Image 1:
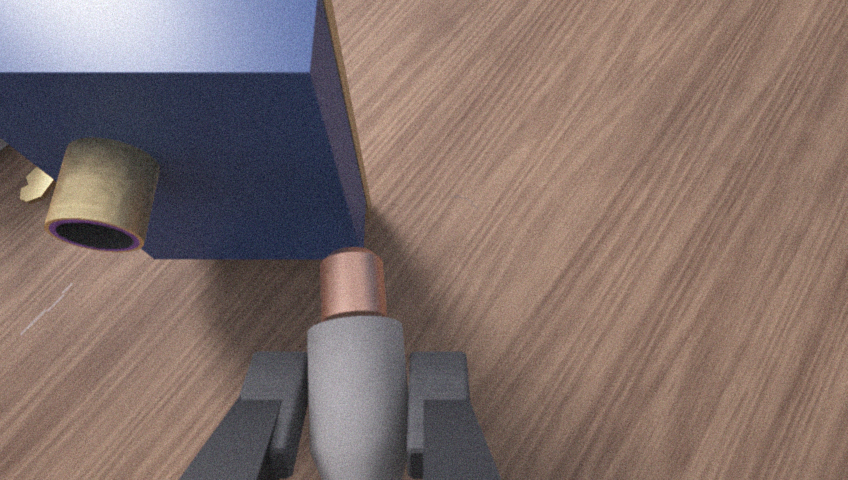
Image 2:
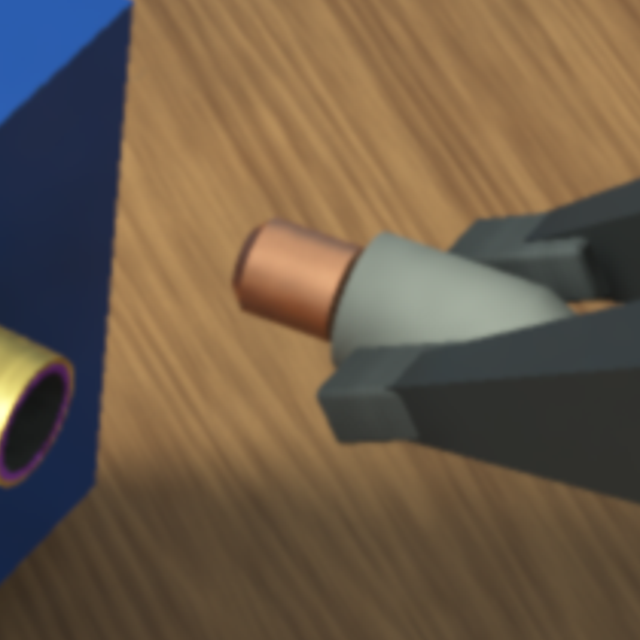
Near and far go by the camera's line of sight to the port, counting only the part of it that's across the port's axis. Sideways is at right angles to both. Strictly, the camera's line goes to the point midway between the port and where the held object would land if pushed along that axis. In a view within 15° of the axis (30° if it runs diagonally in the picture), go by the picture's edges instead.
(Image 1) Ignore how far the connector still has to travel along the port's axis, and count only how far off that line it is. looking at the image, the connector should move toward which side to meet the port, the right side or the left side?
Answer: the left side
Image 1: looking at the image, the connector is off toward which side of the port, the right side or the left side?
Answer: the right side
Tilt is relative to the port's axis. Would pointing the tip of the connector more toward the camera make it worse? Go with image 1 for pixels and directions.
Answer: No
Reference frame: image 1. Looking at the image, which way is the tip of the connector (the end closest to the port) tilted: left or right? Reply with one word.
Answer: left
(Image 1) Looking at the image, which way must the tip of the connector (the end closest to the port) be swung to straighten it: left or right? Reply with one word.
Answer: right
